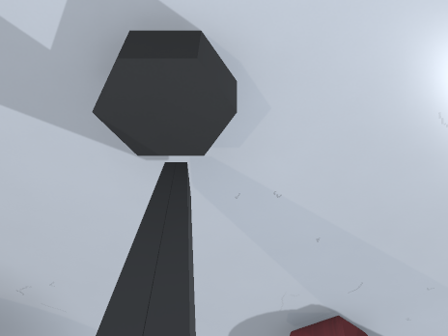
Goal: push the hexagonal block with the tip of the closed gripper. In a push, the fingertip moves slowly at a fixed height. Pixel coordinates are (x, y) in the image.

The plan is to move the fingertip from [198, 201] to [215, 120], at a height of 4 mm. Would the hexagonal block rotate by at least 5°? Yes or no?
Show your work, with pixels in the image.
In the image, it goes mostly up.
The center of mass is at [168, 95]. Projected to the push's height, it's at [169, 89].
The push's line passes right of the center of mass.
Pushing up, right of the center of mass, turns it counterclockwise.
Answer: Yes
